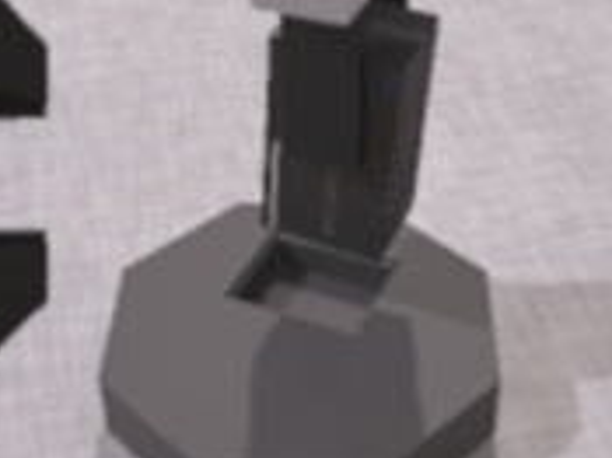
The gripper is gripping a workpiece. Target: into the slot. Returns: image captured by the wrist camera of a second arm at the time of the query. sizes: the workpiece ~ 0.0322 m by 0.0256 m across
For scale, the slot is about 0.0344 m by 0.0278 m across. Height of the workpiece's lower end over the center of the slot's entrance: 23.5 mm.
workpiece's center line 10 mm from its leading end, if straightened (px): [338, 184]
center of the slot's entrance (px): [313, 278]
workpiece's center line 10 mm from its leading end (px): [341, 185]
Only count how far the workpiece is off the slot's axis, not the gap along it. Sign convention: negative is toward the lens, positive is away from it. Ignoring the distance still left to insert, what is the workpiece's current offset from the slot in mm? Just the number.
-2
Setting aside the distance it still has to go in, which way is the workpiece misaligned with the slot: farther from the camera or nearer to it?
Nearer
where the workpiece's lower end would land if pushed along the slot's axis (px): [339, 283]
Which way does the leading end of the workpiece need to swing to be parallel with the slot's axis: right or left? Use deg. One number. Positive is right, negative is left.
4
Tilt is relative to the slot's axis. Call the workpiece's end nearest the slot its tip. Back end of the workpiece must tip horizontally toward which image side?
Left
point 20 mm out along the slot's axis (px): [312, 220]
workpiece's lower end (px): [338, 215]
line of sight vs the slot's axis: 48 deg
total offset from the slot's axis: 7 mm
